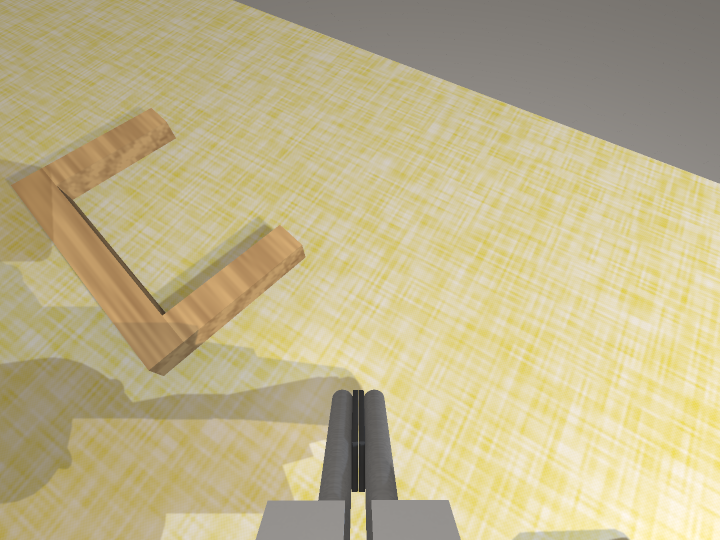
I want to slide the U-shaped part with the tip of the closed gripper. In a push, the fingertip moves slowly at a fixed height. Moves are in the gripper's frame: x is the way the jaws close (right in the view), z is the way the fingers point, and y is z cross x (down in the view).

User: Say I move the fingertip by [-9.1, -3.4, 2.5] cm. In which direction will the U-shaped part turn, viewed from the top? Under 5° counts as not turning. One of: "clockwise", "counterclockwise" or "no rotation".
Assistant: clockwise
